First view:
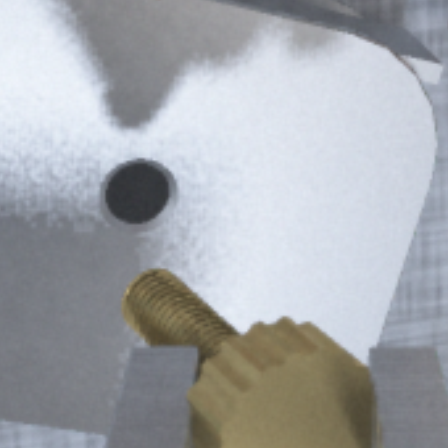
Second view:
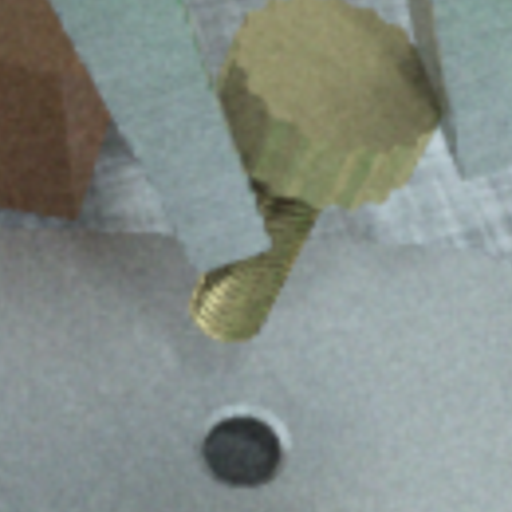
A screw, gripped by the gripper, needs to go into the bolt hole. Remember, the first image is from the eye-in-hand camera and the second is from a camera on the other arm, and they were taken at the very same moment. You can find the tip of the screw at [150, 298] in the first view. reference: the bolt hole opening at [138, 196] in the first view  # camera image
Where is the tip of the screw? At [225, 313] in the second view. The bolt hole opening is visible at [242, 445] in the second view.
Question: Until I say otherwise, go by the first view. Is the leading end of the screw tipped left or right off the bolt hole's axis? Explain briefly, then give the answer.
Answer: Leading end at [150, 298]
30 mm back along its center line: [277, 419]
If it were straight, that would be at [191, 444]
The difference has a component of 90.6 px right
At about 10.2 px/mm, that's 90.6 / 10.2 = 8.9 mm
Its rear end leans asin(8.9 / 30) = 17° that way, so its leading end points left
Answer: left
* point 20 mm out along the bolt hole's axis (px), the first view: [158, 262]
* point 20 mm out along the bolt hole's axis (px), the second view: [244, 351]
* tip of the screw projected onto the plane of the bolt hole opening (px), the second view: [225, 452]
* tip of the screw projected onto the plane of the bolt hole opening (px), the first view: [123, 199]
